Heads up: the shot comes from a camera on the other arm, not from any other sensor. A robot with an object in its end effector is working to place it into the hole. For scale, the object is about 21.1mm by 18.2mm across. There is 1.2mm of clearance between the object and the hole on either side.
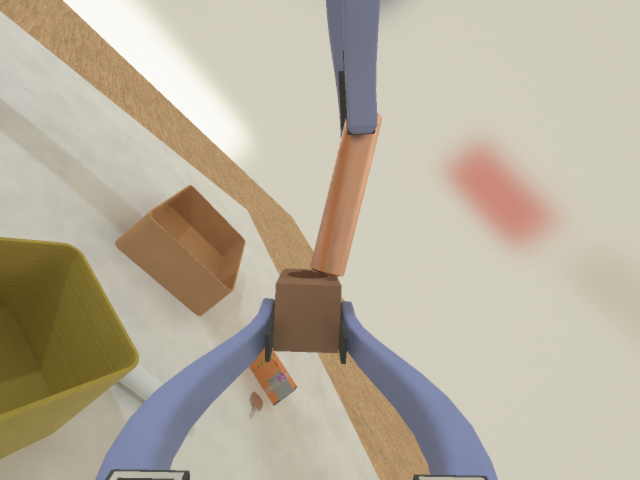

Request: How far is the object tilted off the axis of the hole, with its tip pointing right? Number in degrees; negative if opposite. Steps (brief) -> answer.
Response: Tip at (326, 272)
50 mm back along its center line: (349, 178)
If it were straight, that would be at (331, 174)
The difference has a component of 18.3 px right
At about 1.95 px/mm, that's 18.3 / 1.95 = 9.4 mm
Its back end leans asin(9.4 / 50) = 11° that way, so its tip points left
So: -11
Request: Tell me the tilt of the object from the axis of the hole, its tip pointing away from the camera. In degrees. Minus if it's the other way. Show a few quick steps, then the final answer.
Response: If it were straight, the object would be seen about 80° from end-on
It's seen about 83° from end-on
Its back end leans 83 - 80 = 3° away from the camera, so its tip points towards the camera
So: -3
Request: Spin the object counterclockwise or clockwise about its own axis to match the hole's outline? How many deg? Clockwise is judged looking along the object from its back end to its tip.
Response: Counterclockwise, 24°
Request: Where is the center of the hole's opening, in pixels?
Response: (307, 274)
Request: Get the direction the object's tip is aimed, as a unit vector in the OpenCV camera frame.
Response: [-0.23, 0.97, 0.03]
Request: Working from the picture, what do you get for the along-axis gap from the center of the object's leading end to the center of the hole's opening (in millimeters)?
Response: 1.7 mm
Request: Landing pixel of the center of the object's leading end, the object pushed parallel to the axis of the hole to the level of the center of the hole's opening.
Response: (326, 275)
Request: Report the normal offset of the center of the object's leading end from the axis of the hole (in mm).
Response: 10.2 mm
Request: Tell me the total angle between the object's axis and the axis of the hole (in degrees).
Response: 11°
